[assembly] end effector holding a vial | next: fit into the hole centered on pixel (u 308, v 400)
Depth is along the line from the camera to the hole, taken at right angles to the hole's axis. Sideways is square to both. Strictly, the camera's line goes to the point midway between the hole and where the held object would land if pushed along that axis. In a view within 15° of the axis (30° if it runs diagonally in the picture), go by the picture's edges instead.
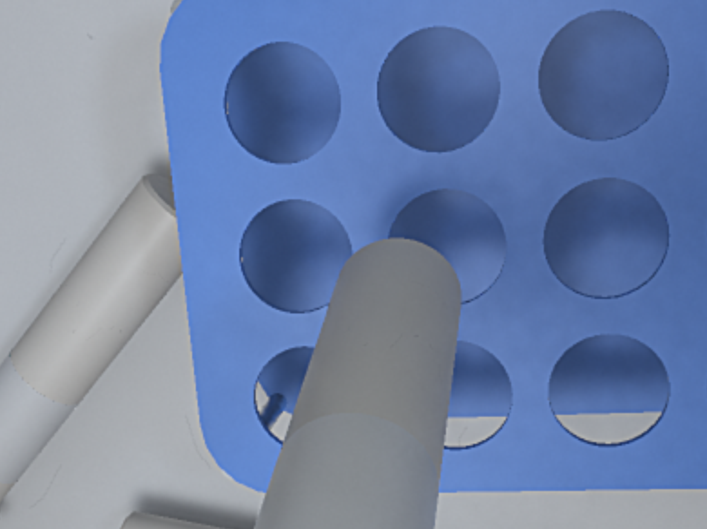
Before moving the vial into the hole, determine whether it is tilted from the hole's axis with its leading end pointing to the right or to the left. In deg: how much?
7° left
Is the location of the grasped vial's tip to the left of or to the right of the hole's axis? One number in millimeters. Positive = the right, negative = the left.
+4.9
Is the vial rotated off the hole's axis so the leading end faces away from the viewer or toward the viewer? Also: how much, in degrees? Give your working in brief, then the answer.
Leading end at (398, 294)
50 mm back along its center line: (363, 447)
If it were straight, that would be at (359, 369)
The difference has a component of 69.1 px away from the viewer
At about 6.84 px/mm, that's 69.1 / 6.84 = 10.1 mm
Its tail end leans asin(10.1 / 50) = 12° that way, so its leading end points toward the viewer
Final answer: 12° toward
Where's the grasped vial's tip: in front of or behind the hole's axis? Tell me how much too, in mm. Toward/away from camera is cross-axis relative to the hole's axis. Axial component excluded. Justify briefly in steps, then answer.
Leading end at (398, 294), hole at (308, 400)
Gap along the axis ≈ 34.9 mm
Pushed straight in, it lands at (416, 258)
Its miss has a component of 176.7 px toward the viewer
Scale that way ≈ 4.66 px/mm
Offset = 176.7 / 4.66 = 37.9 mm
Final answer: 37.9 mm in front
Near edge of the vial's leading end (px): (426, 249)
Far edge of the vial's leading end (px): (371, 337)
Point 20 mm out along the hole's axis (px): (290, 429)
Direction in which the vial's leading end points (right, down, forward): [0.18, -0.50, 0.84]
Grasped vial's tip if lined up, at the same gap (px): (275, 454)
